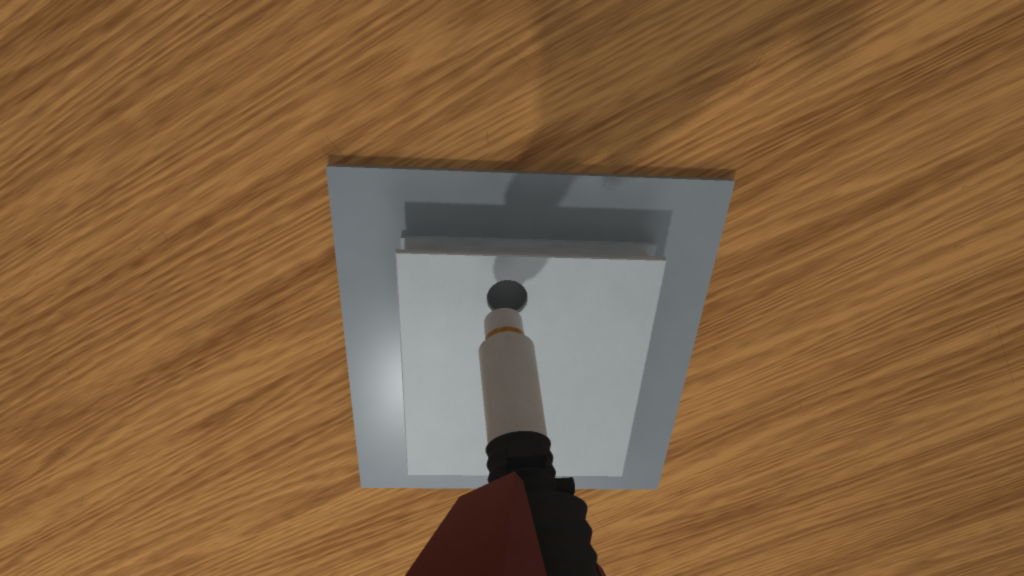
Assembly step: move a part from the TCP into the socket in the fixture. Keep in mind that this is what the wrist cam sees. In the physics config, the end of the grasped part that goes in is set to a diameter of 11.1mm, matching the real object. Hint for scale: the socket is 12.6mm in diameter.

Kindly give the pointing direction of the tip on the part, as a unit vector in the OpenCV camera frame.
[-0.09, -0.71, 0.70]
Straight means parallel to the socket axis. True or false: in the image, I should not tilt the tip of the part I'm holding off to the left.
True
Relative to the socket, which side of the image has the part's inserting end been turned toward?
Left
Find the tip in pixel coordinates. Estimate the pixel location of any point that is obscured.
(502, 320)
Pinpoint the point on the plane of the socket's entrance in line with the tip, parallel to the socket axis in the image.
(501, 299)
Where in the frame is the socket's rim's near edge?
(506, 280)
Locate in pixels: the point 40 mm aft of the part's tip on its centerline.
(518, 449)
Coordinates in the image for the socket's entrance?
(507, 298)
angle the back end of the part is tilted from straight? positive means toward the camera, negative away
-18°
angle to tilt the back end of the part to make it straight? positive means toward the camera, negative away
+18°
